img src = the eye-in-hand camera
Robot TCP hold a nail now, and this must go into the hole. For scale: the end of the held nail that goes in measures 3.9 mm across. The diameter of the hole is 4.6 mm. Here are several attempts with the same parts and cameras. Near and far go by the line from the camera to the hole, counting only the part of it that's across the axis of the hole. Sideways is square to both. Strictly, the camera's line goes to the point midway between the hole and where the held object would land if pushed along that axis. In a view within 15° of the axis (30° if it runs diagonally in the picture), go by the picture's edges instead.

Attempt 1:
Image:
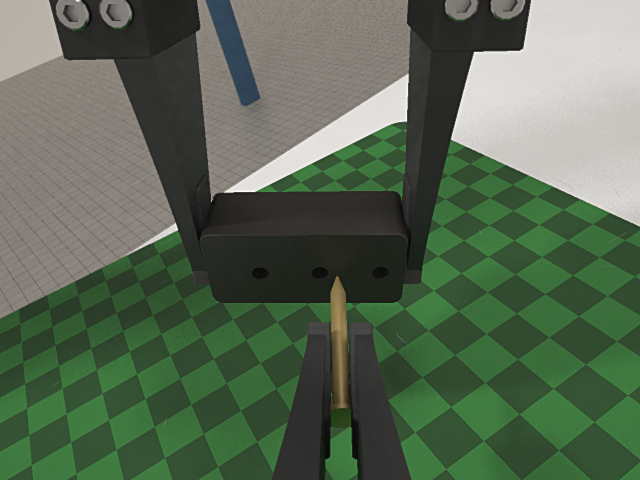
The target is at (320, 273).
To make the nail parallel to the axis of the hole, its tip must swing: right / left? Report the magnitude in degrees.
2 degrees right
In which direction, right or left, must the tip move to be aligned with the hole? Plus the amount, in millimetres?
4.5 mm left
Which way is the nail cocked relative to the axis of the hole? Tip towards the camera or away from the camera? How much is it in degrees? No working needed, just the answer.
2 degrees towards
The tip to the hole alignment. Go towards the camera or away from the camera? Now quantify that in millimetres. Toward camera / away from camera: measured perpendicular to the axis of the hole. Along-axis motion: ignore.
0.5 mm towards
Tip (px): (337, 276)
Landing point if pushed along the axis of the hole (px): (337, 275)
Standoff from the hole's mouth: 0.7 mm

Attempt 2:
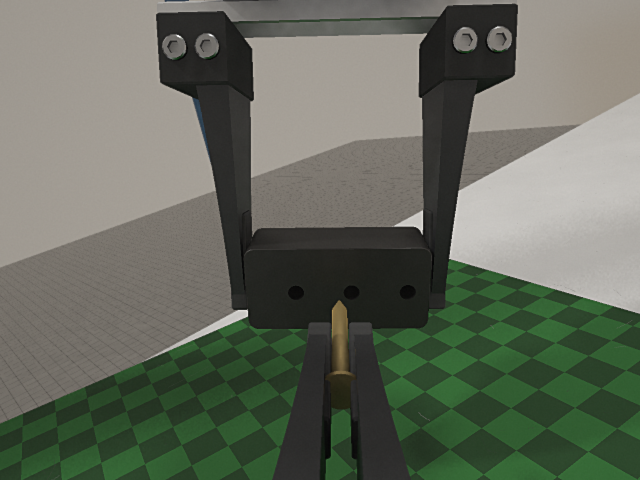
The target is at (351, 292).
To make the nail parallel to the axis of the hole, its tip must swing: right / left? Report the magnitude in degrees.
0 degrees
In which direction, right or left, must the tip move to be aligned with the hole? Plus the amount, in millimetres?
3.5 mm right
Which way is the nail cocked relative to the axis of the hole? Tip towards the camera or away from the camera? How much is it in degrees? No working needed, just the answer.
0 degrees
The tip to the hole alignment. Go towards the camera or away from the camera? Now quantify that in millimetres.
0.9 mm away
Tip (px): (339, 301)
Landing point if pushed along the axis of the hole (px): (339, 290)
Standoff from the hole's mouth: 6.9 mm

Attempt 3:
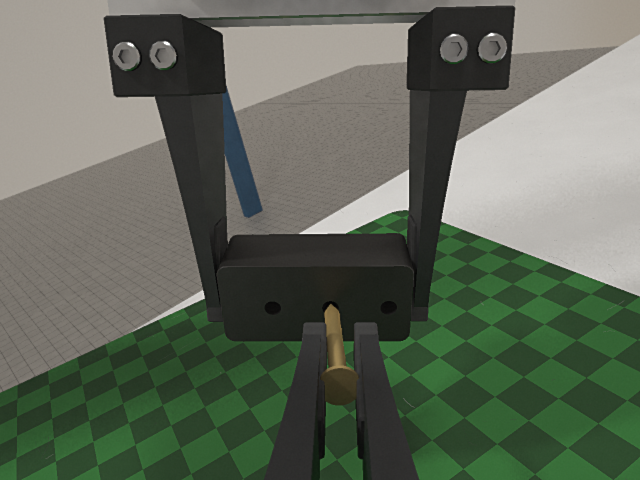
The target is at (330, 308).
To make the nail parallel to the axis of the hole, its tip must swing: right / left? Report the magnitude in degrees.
3 degrees right
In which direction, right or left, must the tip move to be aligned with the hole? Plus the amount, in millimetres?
0.1 mm left
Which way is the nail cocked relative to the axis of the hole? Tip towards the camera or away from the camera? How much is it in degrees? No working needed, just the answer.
12 degrees away
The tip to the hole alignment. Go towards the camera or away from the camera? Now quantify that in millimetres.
1.1 mm away
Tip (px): (330, 305)
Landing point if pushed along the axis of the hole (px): (330, 304)
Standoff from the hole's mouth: 0.2 mm

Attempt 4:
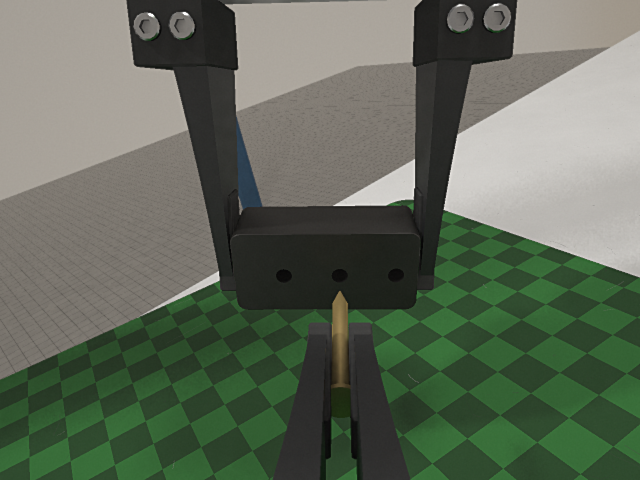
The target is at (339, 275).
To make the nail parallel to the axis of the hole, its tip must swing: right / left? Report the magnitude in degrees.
0 degrees
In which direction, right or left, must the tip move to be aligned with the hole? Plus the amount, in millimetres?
0.0 mm
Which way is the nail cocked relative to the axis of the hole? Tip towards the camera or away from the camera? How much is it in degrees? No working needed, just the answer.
0 degrees
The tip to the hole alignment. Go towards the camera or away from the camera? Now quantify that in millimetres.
0.0 mm
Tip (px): (339, 292)
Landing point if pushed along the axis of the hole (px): (339, 275)
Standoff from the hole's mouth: 8.2 mm

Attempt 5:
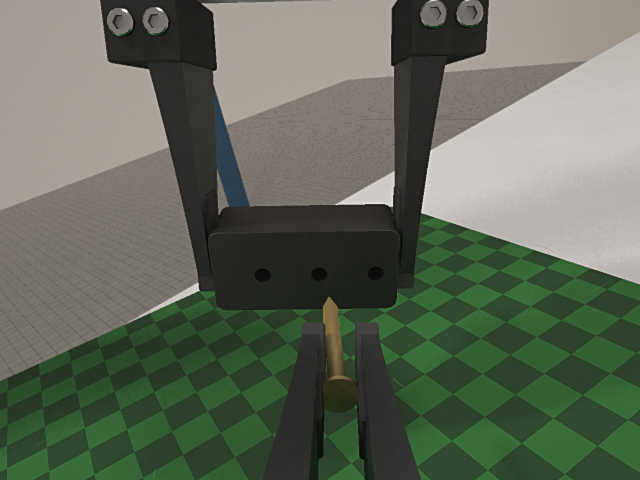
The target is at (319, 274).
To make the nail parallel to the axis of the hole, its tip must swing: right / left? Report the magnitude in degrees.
3 degrees right
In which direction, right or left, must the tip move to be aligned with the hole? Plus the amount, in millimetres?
2.8 mm left
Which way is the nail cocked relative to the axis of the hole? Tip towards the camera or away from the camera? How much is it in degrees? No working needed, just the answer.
4 degrees away
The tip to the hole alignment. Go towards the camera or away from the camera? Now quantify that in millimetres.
3.0 mm towards
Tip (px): (329, 297)
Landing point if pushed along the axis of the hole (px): (328, 283)
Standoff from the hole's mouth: 7.2 mm

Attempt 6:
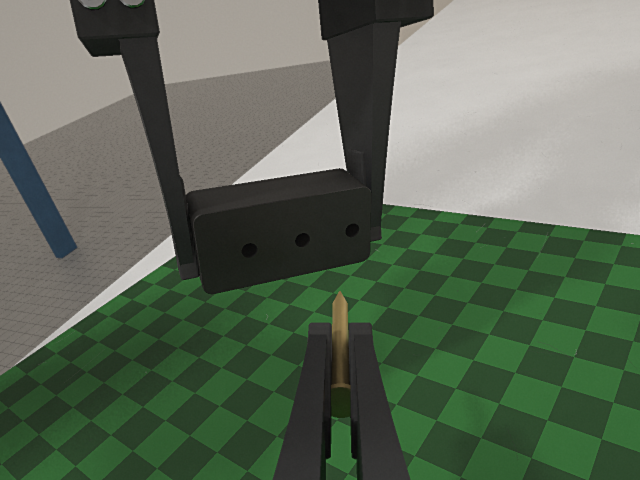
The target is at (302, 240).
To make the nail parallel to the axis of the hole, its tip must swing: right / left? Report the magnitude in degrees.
20 degrees left
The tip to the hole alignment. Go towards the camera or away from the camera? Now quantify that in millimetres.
8.2 mm towards
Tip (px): (339, 292)
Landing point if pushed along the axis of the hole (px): (315, 259)
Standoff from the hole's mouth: 19.3 mm

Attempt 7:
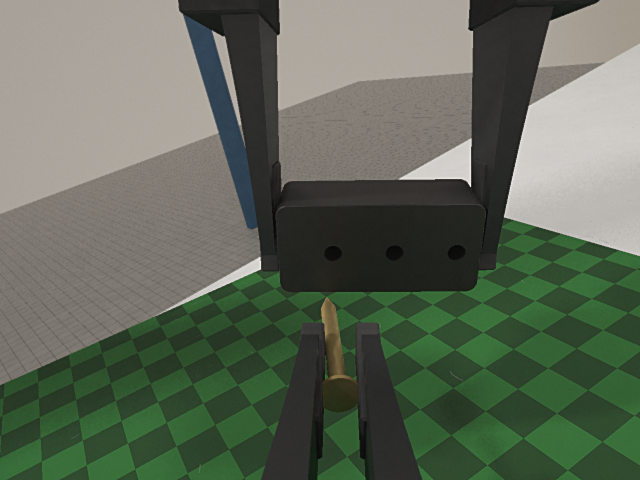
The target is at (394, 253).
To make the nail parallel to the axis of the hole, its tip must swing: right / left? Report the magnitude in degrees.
5 degrees right
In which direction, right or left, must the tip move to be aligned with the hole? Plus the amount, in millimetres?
18.7 mm right
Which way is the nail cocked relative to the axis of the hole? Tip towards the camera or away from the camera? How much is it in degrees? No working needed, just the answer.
3 degrees away
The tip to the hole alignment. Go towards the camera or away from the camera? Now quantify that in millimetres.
12.2 mm towards
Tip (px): (327, 298)
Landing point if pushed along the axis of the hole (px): (327, 297)
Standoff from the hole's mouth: 0.2 mm

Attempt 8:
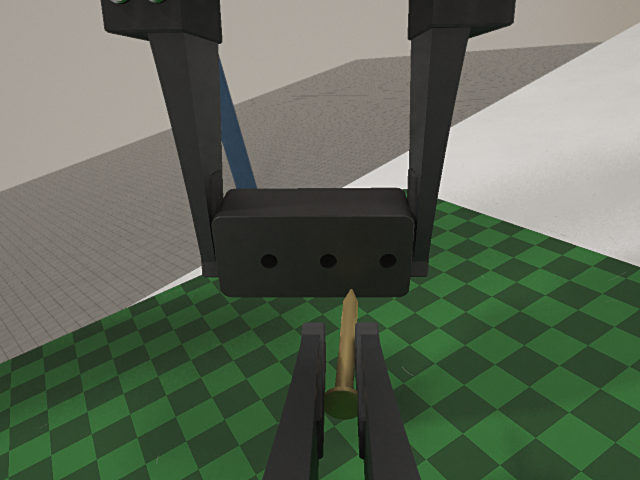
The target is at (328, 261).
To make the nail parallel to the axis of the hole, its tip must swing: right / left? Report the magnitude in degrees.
4 degrees left
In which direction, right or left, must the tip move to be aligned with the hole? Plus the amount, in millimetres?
6.1 mm left
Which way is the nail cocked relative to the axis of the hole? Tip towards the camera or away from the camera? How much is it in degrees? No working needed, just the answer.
2 degrees towards
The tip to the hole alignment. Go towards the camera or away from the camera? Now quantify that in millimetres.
7.1 mm towards
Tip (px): (351, 289)
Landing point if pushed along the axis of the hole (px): (351, 283)
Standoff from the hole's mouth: 3.0 mm
